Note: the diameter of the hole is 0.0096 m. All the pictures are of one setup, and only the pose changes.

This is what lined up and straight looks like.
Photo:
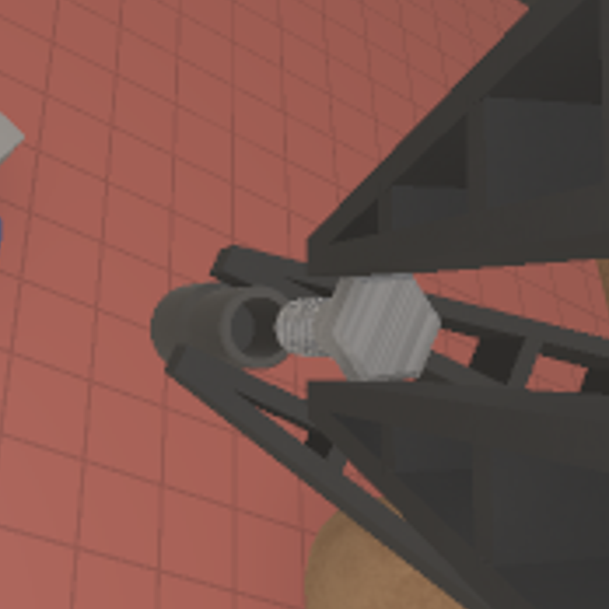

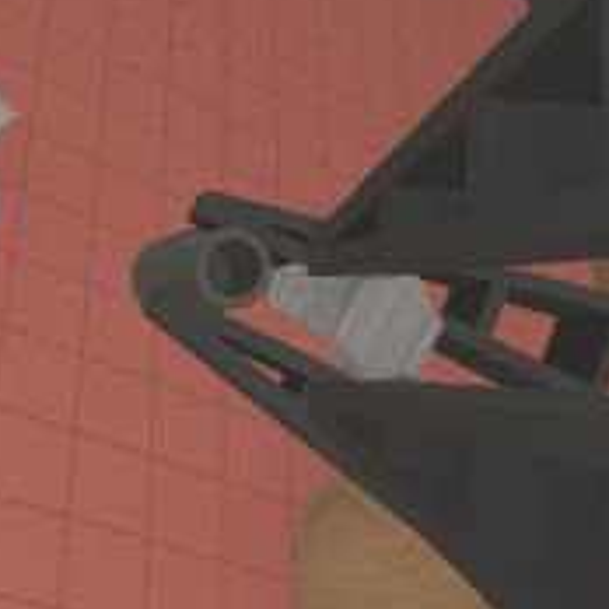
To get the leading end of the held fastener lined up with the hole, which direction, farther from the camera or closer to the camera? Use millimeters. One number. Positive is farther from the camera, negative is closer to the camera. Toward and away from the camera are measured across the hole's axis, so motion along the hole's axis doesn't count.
-0.6

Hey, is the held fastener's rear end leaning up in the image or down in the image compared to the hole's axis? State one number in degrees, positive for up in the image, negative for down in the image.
-11
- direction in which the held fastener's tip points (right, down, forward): [-0.40, -0.09, 0.91]

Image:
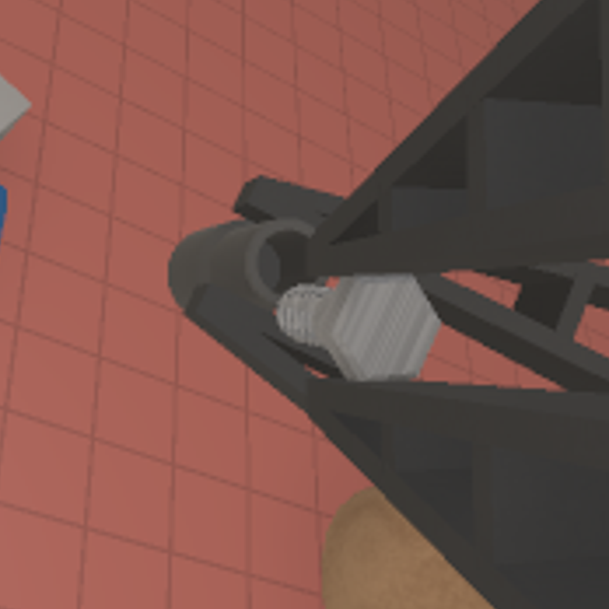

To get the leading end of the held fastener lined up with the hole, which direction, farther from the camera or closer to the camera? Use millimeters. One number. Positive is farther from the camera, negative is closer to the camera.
-1.1

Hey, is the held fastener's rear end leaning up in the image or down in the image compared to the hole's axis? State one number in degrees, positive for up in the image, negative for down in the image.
-4
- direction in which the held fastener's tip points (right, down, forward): [-0.34, 0.03, 0.94]

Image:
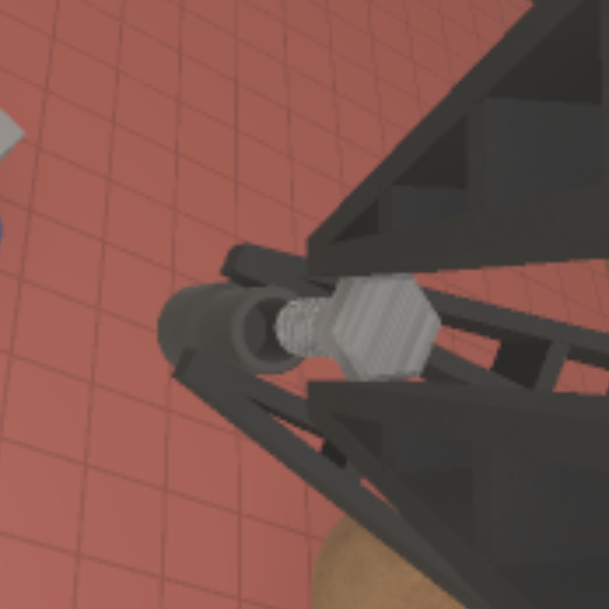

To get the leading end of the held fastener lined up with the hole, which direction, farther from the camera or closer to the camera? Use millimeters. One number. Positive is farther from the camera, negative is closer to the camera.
-1.4

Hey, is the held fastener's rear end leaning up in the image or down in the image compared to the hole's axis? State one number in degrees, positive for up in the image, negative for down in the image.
0
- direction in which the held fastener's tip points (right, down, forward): [-0.35, 0.10, 0.93]

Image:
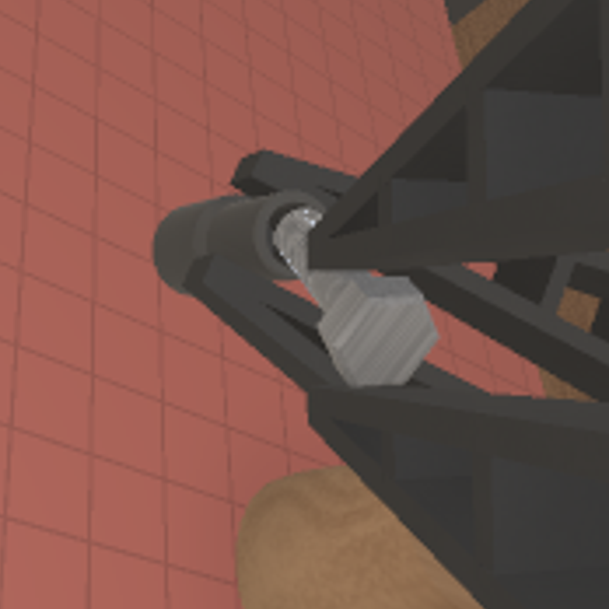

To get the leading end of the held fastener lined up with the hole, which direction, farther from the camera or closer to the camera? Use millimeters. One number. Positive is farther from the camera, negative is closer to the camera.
1.8

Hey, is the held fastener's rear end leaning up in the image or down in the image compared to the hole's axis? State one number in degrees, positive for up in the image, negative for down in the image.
-29
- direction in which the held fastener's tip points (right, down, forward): [-0.35, -0.42, 0.84]

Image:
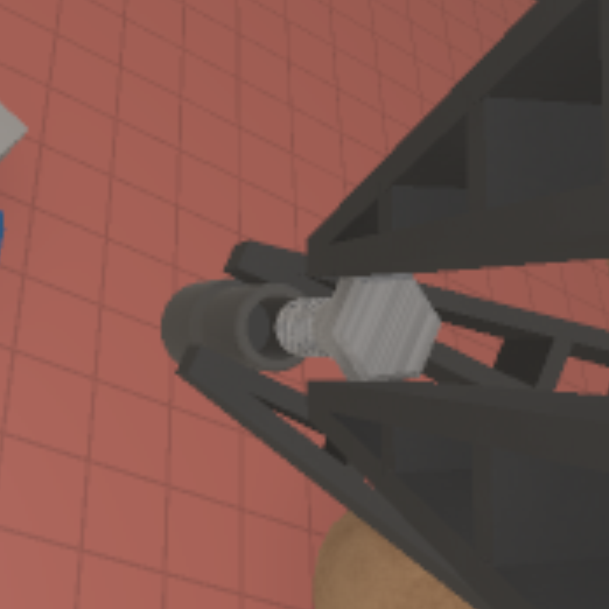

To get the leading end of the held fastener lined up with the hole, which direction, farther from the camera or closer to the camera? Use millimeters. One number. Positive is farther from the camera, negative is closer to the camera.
-0.7

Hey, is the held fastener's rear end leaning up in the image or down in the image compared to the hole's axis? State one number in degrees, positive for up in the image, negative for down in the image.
0
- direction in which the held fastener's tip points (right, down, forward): [-0.35, 0.10, 0.93]

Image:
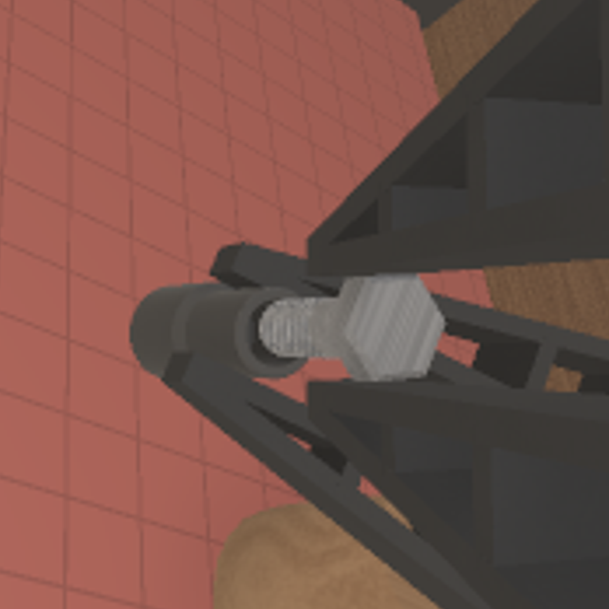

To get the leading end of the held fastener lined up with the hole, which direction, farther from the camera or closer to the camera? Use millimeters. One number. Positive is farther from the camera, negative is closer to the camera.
0.0

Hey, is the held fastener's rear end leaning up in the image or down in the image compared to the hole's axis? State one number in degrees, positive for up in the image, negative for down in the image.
0
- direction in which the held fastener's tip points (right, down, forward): [-0.47, 0.10, 0.88]
